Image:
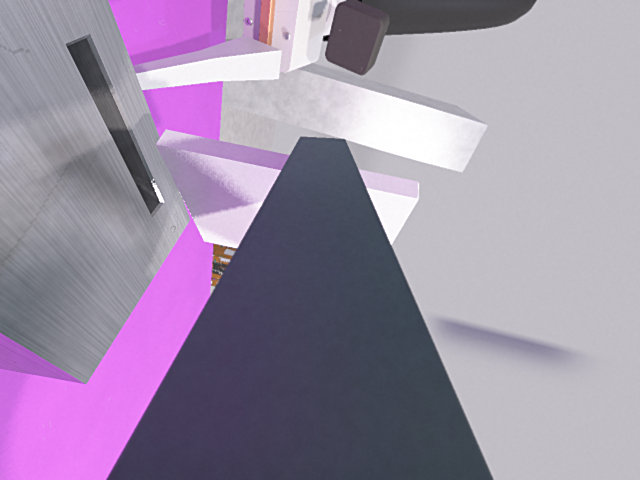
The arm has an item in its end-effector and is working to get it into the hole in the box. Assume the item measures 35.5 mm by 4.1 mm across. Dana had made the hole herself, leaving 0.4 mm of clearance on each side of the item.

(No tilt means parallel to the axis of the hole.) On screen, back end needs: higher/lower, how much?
Higher, 4.2°

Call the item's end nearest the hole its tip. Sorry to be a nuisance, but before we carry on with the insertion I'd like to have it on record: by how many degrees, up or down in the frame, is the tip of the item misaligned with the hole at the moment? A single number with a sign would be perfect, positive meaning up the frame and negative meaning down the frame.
+4.2°

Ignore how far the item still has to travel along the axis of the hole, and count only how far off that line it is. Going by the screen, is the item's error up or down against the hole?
The error is down on the screen.

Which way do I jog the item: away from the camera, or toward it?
toward

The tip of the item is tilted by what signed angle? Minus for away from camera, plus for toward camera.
+1.6°

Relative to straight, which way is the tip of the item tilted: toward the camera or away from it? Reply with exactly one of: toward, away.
toward

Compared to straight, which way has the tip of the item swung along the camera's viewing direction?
Toward the camera

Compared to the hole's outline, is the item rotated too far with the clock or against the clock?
against

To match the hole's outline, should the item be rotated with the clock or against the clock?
with
